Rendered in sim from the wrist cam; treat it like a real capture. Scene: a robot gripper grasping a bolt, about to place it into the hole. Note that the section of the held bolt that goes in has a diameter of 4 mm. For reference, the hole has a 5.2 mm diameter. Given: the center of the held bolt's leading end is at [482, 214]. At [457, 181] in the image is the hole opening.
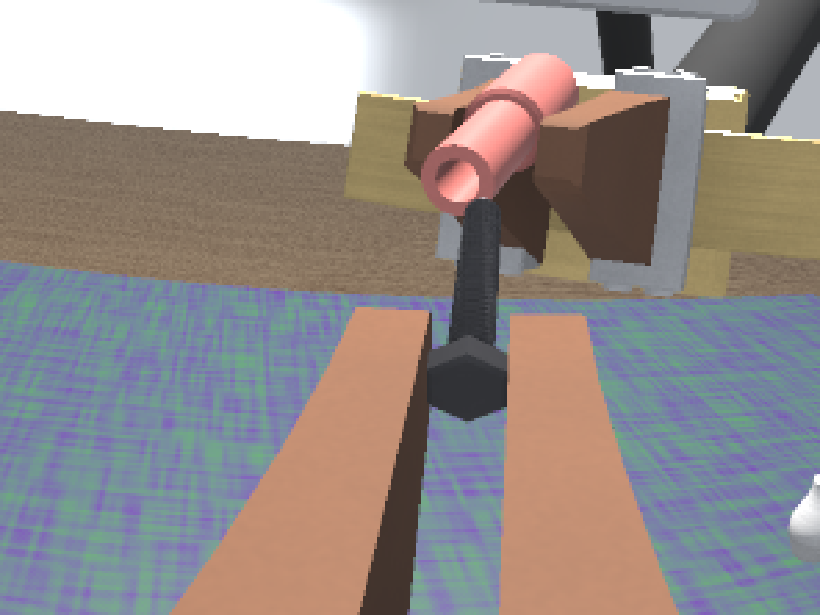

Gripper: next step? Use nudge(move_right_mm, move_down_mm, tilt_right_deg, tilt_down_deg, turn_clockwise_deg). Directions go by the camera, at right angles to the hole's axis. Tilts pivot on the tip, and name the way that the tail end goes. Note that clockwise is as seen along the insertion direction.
nudge(-5.3, -0.4, -14, -7, 0)
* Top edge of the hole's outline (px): [456, 159]
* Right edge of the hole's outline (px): [479, 183]
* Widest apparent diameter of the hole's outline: 46 px
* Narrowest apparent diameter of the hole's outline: 41 px
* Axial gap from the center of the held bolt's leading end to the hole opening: 7.5 mm
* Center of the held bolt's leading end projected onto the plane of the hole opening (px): [502, 188]
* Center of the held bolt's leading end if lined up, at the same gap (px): [434, 205]
